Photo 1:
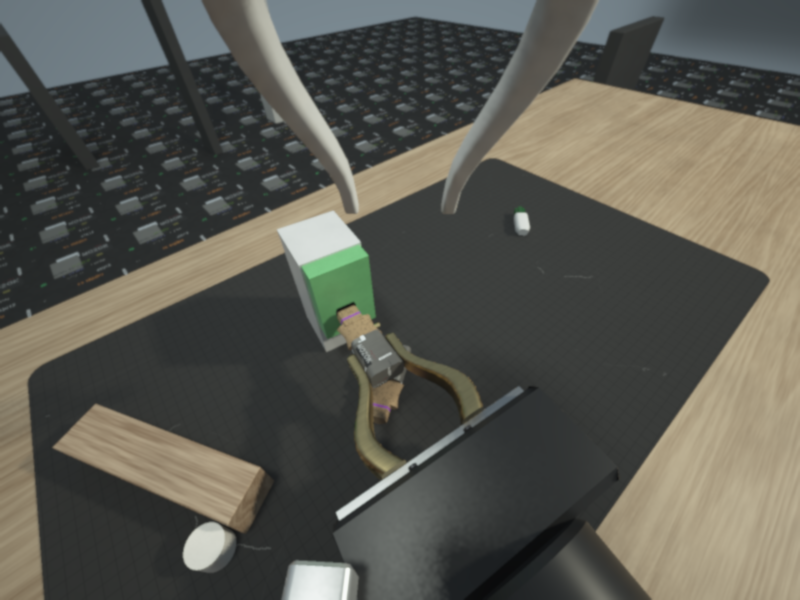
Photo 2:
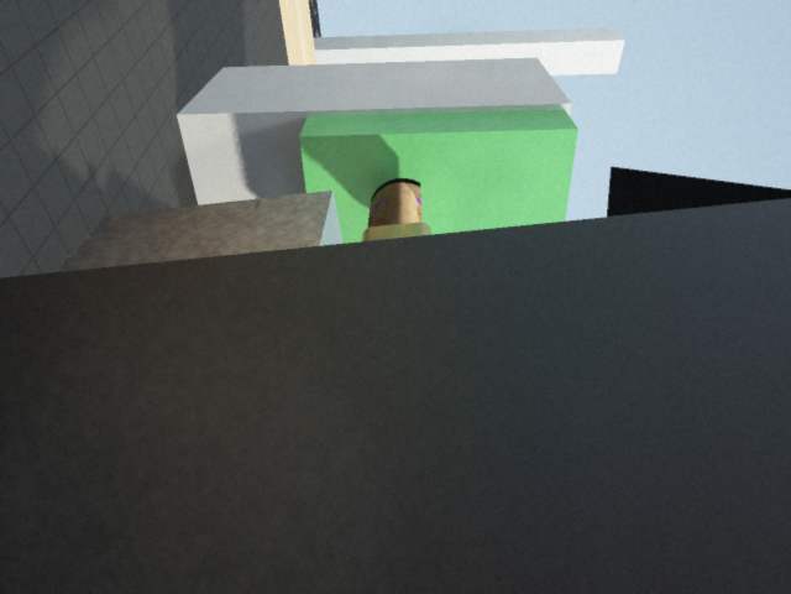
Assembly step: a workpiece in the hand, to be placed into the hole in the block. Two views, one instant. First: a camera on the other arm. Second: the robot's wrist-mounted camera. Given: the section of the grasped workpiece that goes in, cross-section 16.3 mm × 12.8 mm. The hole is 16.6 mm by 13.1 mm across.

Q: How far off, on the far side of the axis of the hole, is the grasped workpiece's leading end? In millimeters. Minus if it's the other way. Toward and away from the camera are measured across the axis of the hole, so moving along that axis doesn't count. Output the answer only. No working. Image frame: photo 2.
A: -0.9

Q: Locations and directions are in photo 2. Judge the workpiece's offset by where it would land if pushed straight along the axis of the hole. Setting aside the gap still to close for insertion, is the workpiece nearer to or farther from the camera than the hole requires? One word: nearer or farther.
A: nearer
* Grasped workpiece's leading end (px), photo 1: (347, 312)
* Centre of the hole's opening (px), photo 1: (346, 309)
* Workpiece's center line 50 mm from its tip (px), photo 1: (379, 361)
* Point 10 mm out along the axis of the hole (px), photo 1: (351, 318)
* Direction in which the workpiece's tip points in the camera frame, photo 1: [-0.52, -0.62, 0.59]
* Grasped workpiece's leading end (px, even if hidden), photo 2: (402, 211)
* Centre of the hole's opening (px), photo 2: (402, 208)
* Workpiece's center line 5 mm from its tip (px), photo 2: (402, 221)
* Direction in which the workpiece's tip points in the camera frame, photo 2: [0.02, -0.56, 0.83]
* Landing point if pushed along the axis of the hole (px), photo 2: (402, 205)
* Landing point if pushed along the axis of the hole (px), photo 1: (344, 309)
